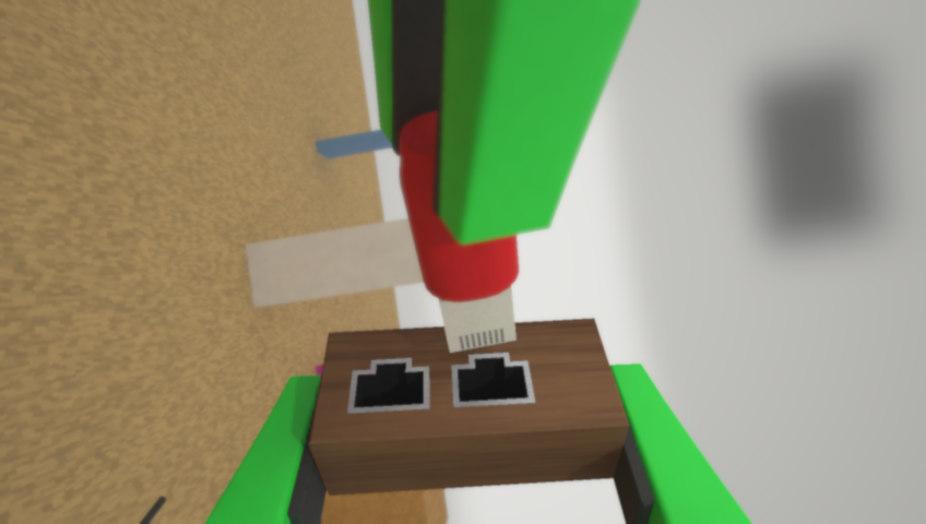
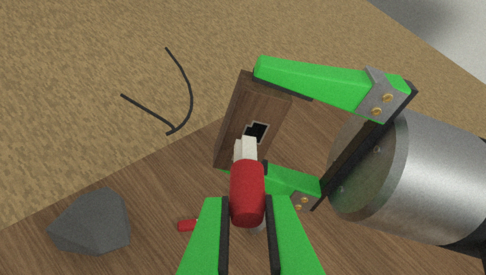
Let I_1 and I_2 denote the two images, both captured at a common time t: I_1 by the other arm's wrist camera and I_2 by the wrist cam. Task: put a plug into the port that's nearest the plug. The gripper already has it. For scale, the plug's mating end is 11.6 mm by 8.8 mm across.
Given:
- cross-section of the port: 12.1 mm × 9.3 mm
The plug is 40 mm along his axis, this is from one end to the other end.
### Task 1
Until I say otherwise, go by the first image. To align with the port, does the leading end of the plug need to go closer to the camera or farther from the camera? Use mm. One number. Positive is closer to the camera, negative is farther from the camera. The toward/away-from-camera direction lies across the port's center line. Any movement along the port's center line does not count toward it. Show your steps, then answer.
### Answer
The first image: tip at (480, 333), port at (492, 383)
The second image: tip at (246, 143), port at (256, 133)
Let g be the gap along the axis, d the offset away from the first image's camera, and s the offset to the right in the first image
s ≈ -2.2 mm
In the first image it looks 8.6 mm out along the axis: 0.6 g + 0.8 d + 0.01 s = 8.6
In the second image it looks 4.7 mm out along the axis: 0.65 g - 0.37 d - 0.67 s = 4.7
Solving: g = 7.8 mm, d = 4.9 mm
=> 4.9

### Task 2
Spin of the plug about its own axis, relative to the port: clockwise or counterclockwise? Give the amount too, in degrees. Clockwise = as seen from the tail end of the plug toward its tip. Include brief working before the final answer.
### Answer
Across its tip, its midline runs from (447, 339) to (512, 326)
Matched to the port, that would run from (447, 337) to (512, 329)
So it's rolled about 5° counterclockwise
=> Counterclockwise, 5 degrees

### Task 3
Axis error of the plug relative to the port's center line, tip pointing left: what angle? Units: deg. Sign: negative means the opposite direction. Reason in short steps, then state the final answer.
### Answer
Tip at (480, 333)
10 mm back along its center line: (473, 293)
If it were straight, that would be at (480, 292)
The difference has a component of 6.0 px left
At about 6.09 px/mm, that's 6.0 / 6.09 = 1.0 mm
Its tail end leans asin(1.0 / 10) = 6° that way, so its tip points right
=> -6

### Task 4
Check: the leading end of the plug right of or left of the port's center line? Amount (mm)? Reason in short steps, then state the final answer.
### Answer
Tip at (480, 333), port at (492, 383)
Gap along the axis ≈ 7.9 mm
Pushed straight in, it lands at (480, 361)
Its miss has a component of 11.9 px left
Scale that way ≈ 5.49 px/mm
Offset = 11.9 / 5.49 = 2.2 mm
=> Left, 2.2 mm
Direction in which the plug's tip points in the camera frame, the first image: [0.13, 0.74, 0.66]
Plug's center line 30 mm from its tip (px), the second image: (247, 198)
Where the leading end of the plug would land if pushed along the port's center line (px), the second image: (245, 133)

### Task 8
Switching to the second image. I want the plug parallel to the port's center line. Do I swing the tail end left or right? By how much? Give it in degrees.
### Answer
Right, 2 degrees

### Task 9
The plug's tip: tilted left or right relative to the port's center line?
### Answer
Right
